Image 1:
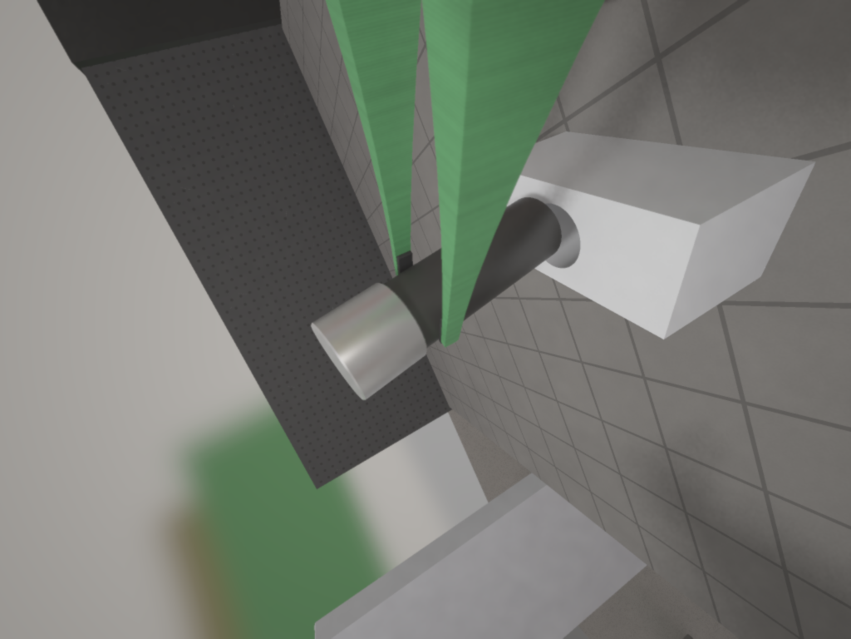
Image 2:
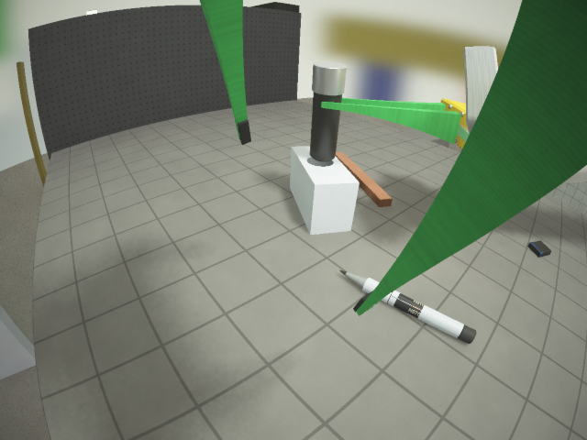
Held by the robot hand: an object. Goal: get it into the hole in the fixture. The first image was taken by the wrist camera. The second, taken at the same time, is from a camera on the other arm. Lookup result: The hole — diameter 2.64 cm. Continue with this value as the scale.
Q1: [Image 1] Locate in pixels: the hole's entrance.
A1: (553, 236)
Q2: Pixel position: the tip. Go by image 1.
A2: (537, 226)
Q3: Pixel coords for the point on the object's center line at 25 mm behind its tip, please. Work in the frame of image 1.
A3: (492, 256)
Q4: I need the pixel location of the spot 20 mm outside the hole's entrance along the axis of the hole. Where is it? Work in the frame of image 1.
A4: (512, 256)
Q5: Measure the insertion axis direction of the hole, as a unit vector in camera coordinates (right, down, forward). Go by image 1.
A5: [0.86, -0.43, 0.26]
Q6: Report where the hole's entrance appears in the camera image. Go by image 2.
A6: (320, 161)
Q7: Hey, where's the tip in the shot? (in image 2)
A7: (322, 156)
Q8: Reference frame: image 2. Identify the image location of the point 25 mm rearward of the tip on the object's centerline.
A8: (324, 133)
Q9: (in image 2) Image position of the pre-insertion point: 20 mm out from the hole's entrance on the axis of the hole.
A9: (321, 141)
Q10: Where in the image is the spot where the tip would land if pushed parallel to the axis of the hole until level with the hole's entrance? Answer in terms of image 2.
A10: (322, 159)
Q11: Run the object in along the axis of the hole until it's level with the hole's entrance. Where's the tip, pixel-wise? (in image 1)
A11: (542, 223)
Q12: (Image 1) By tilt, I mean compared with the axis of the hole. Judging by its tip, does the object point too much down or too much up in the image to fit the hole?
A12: up
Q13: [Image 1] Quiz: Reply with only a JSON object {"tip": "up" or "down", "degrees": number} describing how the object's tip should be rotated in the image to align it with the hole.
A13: {"tip": "down", "degrees": 8}
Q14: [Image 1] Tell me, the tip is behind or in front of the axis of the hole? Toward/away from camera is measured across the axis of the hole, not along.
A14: Behind
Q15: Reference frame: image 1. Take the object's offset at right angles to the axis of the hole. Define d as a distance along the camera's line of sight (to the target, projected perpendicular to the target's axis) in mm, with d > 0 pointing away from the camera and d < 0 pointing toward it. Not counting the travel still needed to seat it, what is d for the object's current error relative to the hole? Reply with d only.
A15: 2.7
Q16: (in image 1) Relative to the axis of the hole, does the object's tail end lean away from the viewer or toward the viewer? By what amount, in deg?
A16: 6° toward
